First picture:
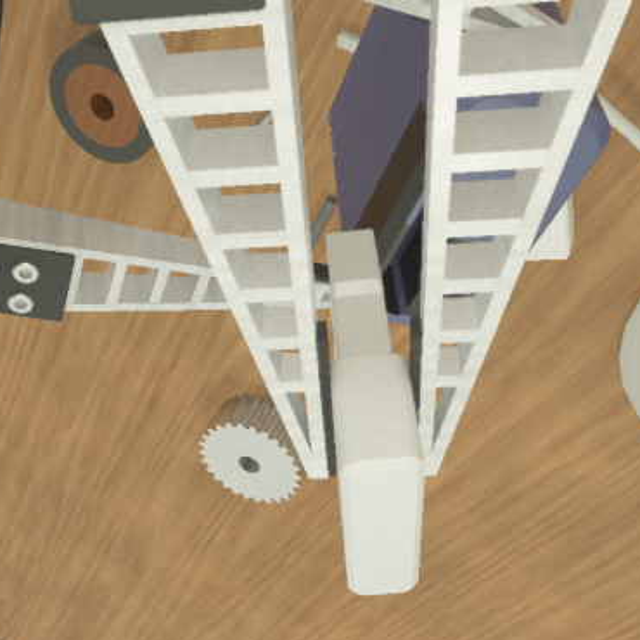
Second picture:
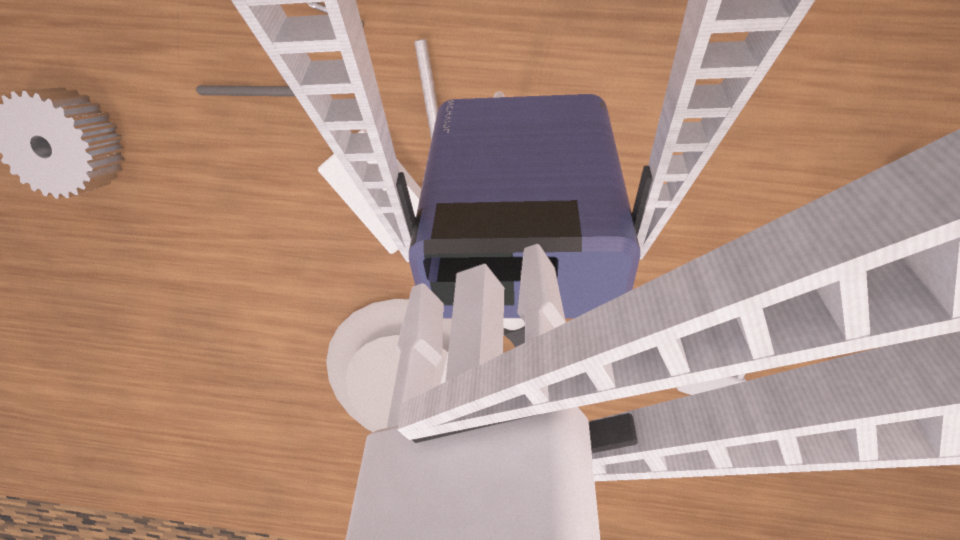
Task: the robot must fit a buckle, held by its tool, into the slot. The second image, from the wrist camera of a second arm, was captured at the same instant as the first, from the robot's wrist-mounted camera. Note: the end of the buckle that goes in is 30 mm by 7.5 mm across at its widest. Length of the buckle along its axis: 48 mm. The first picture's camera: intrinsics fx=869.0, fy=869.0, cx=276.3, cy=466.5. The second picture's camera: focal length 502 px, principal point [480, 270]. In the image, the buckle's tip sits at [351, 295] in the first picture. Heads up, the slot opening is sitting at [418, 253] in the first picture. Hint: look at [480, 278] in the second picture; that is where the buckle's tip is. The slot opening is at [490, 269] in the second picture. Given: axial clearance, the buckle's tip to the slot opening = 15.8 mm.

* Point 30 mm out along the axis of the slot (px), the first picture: [441, 373]
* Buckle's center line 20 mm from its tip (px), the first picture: [363, 383]
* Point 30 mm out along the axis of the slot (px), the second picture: [485, 385]
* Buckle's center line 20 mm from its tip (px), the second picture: [475, 372]
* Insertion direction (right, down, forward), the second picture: [0.05, -0.74, 0.68]
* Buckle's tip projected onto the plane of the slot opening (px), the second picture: [484, 222]
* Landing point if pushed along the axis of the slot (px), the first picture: [344, 235]
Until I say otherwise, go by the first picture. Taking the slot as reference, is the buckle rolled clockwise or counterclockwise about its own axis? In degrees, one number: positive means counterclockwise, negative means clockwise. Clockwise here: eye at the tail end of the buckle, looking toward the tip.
25
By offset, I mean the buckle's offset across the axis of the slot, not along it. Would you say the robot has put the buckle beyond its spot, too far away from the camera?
No
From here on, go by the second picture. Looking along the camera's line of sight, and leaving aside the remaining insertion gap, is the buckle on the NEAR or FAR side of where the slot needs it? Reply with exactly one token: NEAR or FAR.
NEAR
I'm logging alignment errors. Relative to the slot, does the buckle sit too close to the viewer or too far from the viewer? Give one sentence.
It sits too close to the viewer.
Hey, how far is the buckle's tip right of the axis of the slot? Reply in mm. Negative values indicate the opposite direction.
-1.9
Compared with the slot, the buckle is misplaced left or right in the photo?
Left
